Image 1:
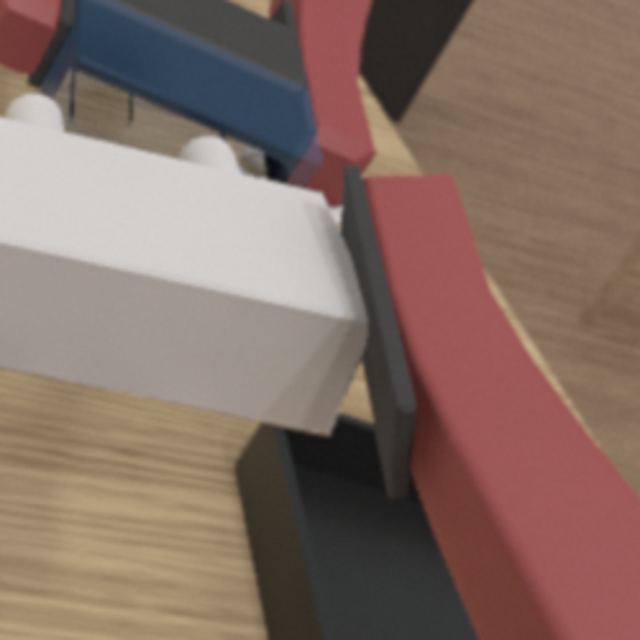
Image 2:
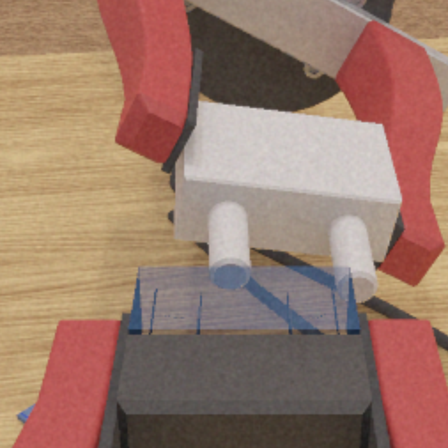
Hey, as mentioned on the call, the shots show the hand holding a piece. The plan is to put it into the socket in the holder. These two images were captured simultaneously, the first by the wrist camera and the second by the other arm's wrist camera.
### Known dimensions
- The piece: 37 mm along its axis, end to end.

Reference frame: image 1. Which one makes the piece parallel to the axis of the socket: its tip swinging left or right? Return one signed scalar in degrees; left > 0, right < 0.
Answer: -6

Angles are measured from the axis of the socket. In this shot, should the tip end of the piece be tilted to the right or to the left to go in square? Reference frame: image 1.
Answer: It should be tilted to the right.

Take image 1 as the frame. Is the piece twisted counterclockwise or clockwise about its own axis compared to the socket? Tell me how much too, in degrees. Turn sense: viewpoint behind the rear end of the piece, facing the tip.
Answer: Counterclockwise, 9°

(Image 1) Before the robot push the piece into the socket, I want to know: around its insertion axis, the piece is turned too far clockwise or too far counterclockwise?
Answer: Too far counterclockwise

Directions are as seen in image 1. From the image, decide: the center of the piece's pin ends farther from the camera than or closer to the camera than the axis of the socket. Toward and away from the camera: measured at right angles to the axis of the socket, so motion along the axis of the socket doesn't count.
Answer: Closer

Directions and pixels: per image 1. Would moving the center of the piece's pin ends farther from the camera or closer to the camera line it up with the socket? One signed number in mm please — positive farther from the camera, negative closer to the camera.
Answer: +3.5

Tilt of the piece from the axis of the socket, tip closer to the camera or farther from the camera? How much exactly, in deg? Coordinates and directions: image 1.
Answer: Farther, 6°

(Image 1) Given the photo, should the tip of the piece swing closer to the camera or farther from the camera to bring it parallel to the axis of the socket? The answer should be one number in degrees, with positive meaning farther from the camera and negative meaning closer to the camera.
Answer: -6

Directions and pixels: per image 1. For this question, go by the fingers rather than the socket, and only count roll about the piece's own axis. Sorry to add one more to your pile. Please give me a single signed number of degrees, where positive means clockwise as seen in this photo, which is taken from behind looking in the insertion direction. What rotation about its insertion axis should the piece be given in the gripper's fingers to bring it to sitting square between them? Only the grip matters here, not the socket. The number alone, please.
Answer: -19

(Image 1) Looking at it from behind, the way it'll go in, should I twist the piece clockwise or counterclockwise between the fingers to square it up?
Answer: counterclockwise
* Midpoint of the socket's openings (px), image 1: [180, 149]
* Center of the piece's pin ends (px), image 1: [120, 139]
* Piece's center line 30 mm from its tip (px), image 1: [153, 292]
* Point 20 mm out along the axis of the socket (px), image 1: [186, 263]
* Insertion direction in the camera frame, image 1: [0.01, -0.55, 0.83]
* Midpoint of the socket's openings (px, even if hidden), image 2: [244, 297]
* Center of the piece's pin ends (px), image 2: [294, 283]
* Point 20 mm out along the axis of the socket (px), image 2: [244, 228]
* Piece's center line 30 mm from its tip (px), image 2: [280, 165]
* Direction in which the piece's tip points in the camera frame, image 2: [0.04, 0.65, -0.76]
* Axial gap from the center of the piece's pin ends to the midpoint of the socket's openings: 3.4 mm
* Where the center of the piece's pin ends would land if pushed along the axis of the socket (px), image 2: [295, 296]
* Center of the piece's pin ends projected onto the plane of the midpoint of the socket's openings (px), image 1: [120, 122]

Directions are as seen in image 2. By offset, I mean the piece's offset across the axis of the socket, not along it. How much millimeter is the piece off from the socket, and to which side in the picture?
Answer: 7.0 mm to the right
